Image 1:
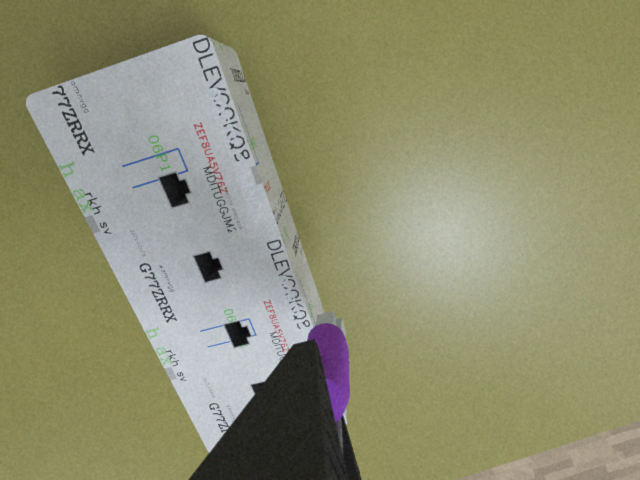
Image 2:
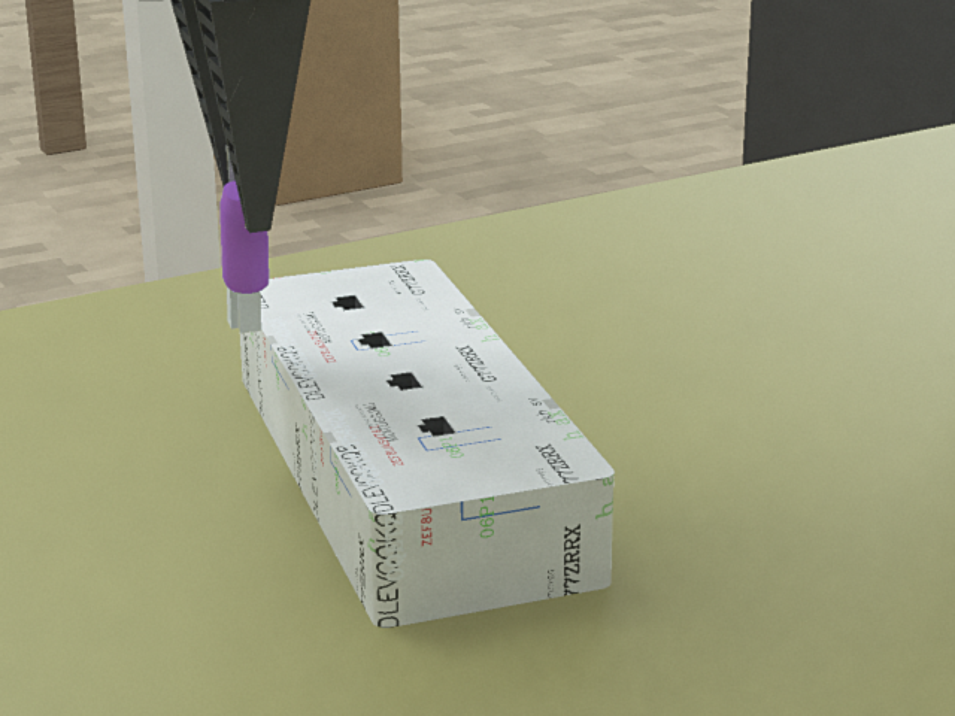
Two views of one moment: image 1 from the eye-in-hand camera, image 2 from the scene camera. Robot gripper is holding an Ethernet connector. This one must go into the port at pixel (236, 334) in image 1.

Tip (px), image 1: (329, 326)
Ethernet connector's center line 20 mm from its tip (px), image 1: (327, 353)
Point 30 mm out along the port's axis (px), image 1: (217, 382)
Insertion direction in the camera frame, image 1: [0.02, -0.35, 0.94]
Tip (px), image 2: (247, 323)
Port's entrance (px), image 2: (376, 340)
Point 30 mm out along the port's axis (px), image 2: (374, 252)
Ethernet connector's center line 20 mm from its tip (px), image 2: (245, 266)
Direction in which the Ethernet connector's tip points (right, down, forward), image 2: [-0.04, 0.86, 0.52]
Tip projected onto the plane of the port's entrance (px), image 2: (249, 358)
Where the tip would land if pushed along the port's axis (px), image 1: (329, 310)

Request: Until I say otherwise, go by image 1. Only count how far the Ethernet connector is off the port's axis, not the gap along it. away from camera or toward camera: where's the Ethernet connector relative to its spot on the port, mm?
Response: toward camera, 20 mm

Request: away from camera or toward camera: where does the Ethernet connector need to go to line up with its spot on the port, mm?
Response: away from camera, 20 mm

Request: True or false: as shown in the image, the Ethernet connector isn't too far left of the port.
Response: True

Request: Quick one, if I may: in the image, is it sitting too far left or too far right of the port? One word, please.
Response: right

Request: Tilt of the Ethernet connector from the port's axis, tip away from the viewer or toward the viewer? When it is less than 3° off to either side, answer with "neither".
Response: Away

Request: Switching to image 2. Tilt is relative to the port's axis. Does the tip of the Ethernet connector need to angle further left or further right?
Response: Further right

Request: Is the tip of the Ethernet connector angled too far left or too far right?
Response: Too far left
